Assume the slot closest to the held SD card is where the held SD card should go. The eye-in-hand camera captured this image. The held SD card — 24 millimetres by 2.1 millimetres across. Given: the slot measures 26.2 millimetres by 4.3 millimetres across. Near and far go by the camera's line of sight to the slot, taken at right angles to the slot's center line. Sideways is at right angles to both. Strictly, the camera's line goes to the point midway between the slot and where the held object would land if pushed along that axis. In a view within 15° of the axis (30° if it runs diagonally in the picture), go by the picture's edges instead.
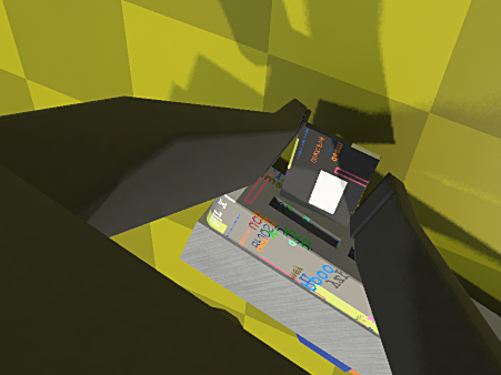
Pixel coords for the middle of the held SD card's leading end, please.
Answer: (313, 209)
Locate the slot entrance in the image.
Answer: (305, 222)
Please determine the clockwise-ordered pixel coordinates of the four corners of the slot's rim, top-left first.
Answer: (274, 195), (341, 239), (336, 249), (268, 204)
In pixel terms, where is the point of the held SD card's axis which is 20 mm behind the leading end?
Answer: (330, 168)
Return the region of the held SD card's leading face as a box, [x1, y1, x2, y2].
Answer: [279, 191, 348, 227]
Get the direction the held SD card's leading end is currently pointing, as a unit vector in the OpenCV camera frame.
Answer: [-0.29, 0.69, 0.66]
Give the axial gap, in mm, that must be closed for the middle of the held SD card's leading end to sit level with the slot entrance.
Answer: 4.1 mm
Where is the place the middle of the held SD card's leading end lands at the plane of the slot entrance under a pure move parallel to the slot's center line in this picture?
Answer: (308, 215)
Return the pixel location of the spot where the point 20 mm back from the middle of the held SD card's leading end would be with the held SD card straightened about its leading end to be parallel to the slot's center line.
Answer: (340, 174)
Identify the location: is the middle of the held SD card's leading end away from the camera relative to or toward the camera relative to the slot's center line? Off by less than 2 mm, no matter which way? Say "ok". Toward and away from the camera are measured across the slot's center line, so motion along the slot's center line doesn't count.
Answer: Away
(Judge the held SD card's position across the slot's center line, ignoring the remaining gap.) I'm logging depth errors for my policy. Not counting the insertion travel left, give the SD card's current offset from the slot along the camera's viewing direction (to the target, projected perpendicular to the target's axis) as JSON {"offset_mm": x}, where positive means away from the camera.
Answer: {"offset_mm": 3.0}
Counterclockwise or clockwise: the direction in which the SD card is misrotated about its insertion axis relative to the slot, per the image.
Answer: counterclockwise
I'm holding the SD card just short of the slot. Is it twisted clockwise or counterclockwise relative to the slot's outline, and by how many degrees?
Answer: Counterclockwise, 1.7 degrees.
